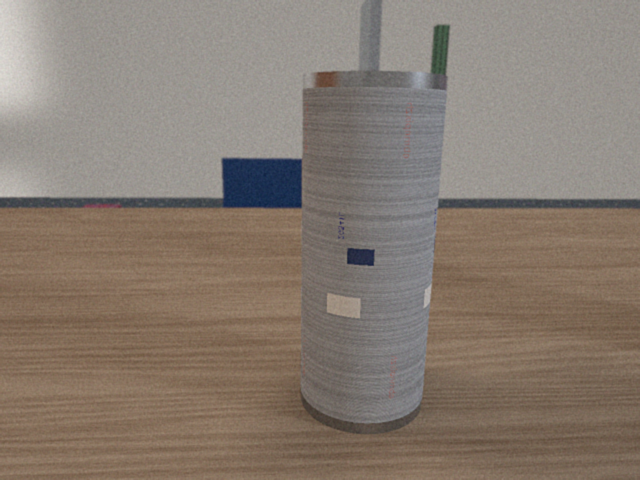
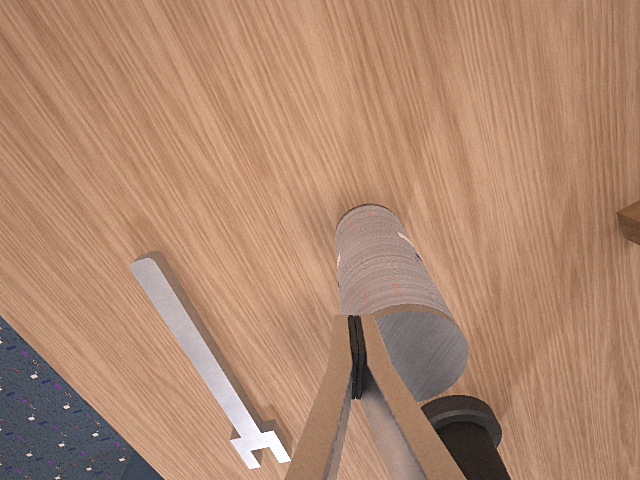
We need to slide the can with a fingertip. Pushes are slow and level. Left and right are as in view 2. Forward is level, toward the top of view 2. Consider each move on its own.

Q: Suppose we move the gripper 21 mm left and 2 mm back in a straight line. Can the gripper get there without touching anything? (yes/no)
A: yes

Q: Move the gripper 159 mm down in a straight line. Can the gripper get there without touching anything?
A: No.

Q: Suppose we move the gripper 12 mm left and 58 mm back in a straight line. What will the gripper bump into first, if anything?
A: Nothing

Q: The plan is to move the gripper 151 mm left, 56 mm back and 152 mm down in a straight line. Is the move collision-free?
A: No.
